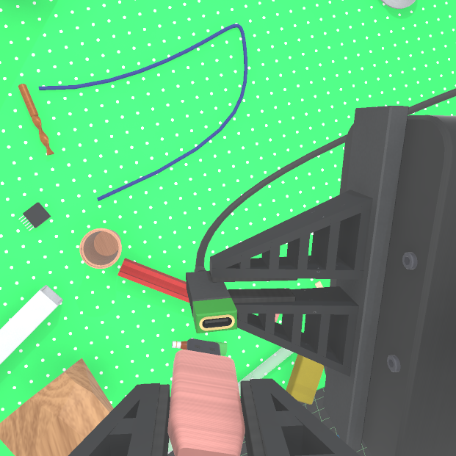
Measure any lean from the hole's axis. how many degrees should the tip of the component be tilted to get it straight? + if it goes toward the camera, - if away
+2°
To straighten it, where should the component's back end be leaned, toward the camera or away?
It should be leaned away from the camera.
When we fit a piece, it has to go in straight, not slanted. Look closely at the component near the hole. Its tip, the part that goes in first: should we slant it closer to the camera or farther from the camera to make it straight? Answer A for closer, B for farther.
A
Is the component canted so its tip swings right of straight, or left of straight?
Right
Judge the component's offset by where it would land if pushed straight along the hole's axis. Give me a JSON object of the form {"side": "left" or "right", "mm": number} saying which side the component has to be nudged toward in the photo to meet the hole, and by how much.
{"side": "right", "mm": 5.1}
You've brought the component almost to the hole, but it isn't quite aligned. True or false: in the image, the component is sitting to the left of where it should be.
True
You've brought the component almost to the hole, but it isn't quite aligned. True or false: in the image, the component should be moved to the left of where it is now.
False
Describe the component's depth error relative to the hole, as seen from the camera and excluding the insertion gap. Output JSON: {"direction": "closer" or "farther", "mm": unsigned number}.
{"direction": "closer", "mm": 2.4}
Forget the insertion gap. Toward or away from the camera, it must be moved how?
Away from the camera
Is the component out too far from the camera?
No
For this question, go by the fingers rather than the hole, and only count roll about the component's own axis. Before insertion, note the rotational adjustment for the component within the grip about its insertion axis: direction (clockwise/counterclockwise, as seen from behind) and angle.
Counterclockwise, 13°
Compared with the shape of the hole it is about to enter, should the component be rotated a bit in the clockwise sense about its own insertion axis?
No
